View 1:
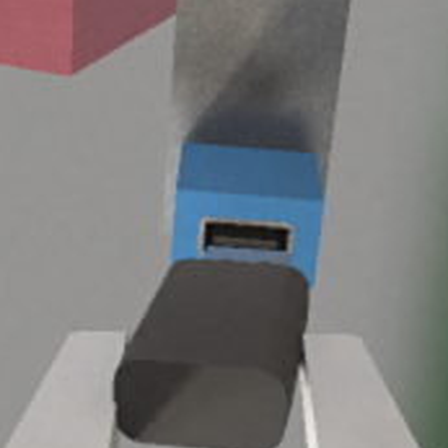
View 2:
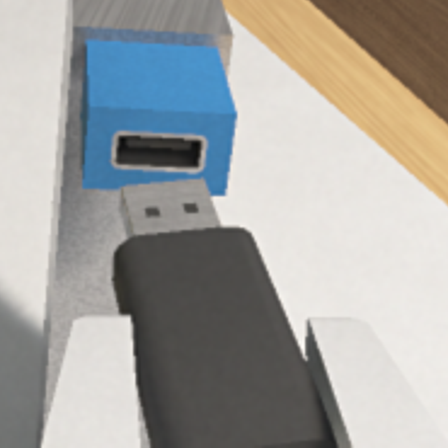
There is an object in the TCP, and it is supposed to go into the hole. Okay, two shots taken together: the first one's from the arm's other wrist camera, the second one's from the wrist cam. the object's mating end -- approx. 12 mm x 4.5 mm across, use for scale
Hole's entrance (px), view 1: [245, 239]
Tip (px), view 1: [249, 263]
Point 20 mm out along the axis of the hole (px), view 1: [246, 304]
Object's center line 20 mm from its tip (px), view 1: [228, 321]
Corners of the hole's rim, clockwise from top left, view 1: [204, 220], [290, 227], [286, 258], [202, 252]
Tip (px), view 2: [161, 193]
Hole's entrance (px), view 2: [158, 151]
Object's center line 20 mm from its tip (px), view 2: [198, 307]
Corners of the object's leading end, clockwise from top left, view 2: [119, 185], [203, 177], [202, 201], [119, 210]
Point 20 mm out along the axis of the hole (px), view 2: [172, 242]
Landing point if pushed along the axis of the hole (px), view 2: [155, 155]
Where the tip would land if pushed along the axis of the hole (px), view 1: [248, 236]

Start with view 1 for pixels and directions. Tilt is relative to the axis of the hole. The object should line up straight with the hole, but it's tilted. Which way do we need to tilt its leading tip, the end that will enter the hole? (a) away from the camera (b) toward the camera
b

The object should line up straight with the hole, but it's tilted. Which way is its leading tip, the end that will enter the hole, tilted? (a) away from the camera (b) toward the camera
a

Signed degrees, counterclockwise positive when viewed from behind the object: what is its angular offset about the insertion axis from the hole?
+4

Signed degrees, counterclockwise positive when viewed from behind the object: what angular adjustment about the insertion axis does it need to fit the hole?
-4

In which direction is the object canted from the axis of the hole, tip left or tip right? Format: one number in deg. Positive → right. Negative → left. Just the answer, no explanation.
8

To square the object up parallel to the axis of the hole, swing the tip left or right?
Left

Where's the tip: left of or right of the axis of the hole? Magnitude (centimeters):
0.0 cm

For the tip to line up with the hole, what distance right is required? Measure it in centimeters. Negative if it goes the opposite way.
0.0
